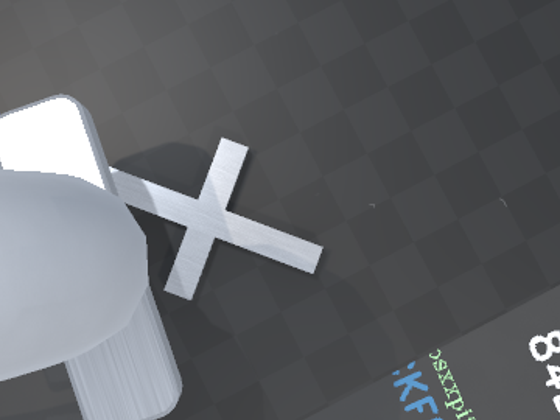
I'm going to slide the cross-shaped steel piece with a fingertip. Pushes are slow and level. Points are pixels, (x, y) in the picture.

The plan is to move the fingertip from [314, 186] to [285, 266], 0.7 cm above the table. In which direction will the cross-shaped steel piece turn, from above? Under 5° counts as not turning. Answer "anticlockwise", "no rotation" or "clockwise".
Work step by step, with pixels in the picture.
In the picture, it goes mostly down.
The center of mass is at [206, 218].
The push's line passes right of the center of mass.
Pushing down, right of the center of mass, turns it clockwise.
Answer: clockwise
